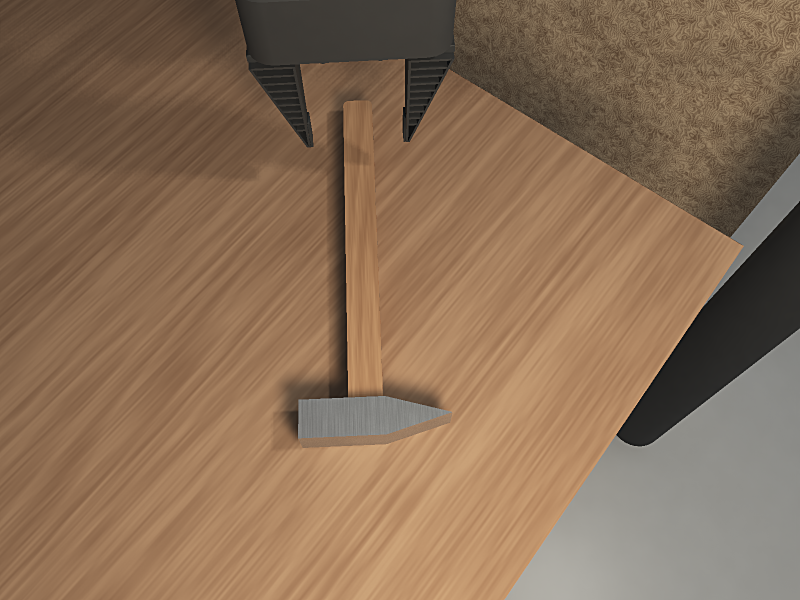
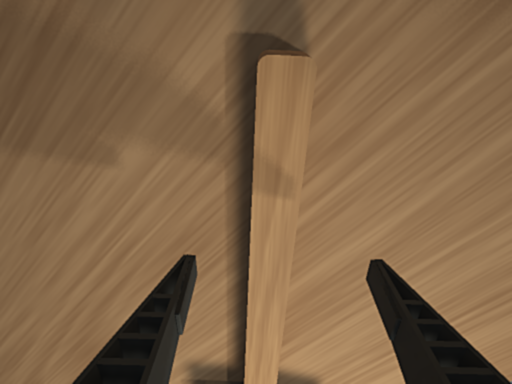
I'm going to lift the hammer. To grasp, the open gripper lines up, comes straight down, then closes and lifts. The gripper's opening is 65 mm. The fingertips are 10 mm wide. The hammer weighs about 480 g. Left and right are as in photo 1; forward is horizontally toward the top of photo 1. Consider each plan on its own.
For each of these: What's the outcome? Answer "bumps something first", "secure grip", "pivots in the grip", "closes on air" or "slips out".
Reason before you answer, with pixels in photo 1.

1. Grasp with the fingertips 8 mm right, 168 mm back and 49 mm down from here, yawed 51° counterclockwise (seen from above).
Open fingertips: [339, 419] and [394, 345]
Their height above the table: 12 mm
Way in: a finger hits the hammer at [330, 411].
Answer: bumps something first

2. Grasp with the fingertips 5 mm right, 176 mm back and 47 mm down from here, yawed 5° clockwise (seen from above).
Open fingertips: [314, 392] and [410, 394]
Their height above the table: 13 mm
Way in: clear.
The fingers overlap it by 7 mm from their tips.
Width at the pads: 23 mm
Once gripped, the pads press on it head-on.
Weight: about 480 g
Center of mass: [361, 393], 2 mm horizontally from the middle of where it's gripped
The pads can hold that.
Answer: secure grip

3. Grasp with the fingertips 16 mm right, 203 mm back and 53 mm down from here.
Open fingertips: [329, 437] and [426, 431]
Their height above the table: 7 mm
Way in: a finger hits the hammer at [429, 416].
Answer: bumps something first

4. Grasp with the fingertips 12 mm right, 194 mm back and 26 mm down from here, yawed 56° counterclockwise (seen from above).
Open fingertips: [344, 451] and [396, 367]
Their height above the table: 34 mm
Way in: clear.
Between the pads: nothing. They close 8 mm short of it.
Answer: closes on air

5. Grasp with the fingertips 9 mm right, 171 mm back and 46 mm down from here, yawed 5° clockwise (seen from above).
Open fingertips: [320, 384] and [415, 386]
Their height above the table: 14 mm
Way in: clear.
The fingers overlap it by 5 mm from their tips.
Width at the pads: 23 mm
Once gripped, the pads press on it head-on.
Weight: about 480 g
Center of mass: [361, 393], 6 mm horizontally from the middle of where it's gripped
The pads can hold that.
Answer: secure grip

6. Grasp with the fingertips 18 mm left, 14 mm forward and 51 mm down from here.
Open fingertips: [298, 166] and [380, 162]
Their height above the table: 9 mm
Way in: clear.
The fingers overlap it by 10 mm from their tips.
Width at the pads: 23 mm
Once gripped, the pads press on it head-on.
Weight: about 480 g
Center of mass: [361, 393], 191 mm horizontally from the middle of where it's gripped
That's more twist than the pads can resist.
Answer: pivots in the grip

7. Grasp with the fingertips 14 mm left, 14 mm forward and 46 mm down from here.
Open fingertips: [302, 163] and [385, 158]
Their height above the table: 14 mm
Way in: clear.
The fingers overlap it by 5 mm from their tips.
Width at the pads: 23 mm
Once gripped, the pads press on it head-on.
Weight: about 480 g
Center of mass: [361, 393], 191 mm horizontally from the middle of where it's gripped
That's more twist than the pads can resist.
Answer: pivots in the grip

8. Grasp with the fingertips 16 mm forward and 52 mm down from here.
Open fingertips: [321, 165] and [403, 160]
Their height above the table: 8 mm
Way in: clear.
The fingers overlap it by 11 mm from their tips.
Width at the pads: 23 mm
Once gripped, the pads press on it head-on.
Weight: about 480 g
Center of mass: [361, 393], 192 mm horizontally from the middle of where it's gripped
That's more twist than the pads can resist.
Answer: pivots in the grip
